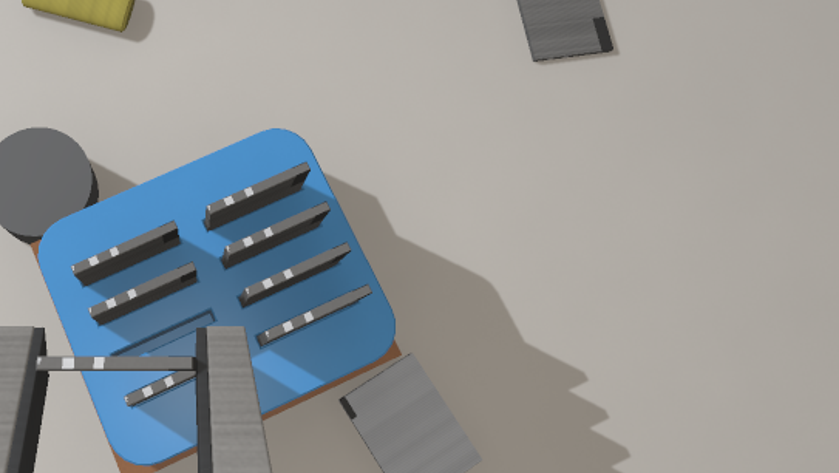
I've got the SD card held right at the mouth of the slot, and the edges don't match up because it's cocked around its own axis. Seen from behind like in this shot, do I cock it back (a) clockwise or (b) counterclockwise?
b

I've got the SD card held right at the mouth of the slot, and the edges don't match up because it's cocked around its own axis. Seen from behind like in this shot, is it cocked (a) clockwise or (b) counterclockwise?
a

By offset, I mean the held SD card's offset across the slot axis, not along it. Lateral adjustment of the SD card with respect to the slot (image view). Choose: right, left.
Right

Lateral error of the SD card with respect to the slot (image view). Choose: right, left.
Left

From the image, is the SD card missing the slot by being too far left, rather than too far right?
Yes

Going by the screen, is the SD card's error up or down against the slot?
The error is down on the screen.

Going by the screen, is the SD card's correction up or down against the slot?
The correction is up on the screen.

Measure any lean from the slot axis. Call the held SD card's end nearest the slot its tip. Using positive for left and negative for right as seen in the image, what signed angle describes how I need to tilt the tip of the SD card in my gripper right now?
2°

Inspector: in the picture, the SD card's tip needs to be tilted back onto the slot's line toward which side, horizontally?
Left

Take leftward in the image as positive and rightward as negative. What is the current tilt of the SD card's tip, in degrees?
-2°
